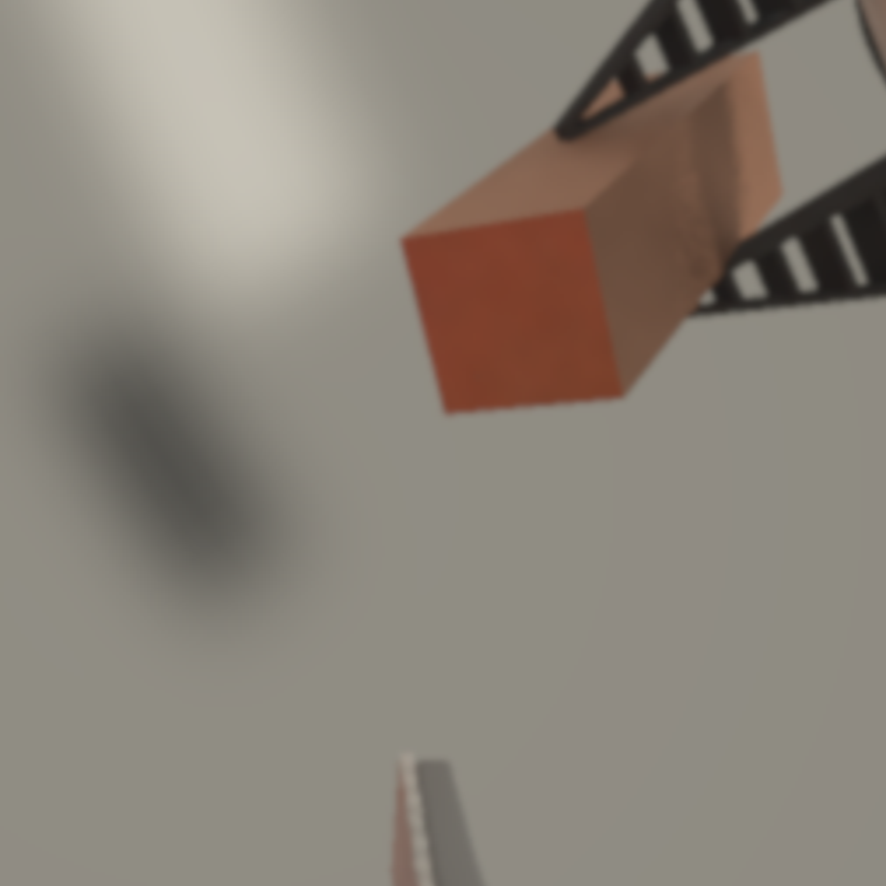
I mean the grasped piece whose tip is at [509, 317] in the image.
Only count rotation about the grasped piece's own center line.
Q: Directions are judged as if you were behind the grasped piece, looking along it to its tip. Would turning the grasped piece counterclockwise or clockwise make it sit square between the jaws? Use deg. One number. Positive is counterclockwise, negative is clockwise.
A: -12
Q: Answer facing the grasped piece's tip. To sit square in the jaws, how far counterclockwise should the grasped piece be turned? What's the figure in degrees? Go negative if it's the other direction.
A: 12
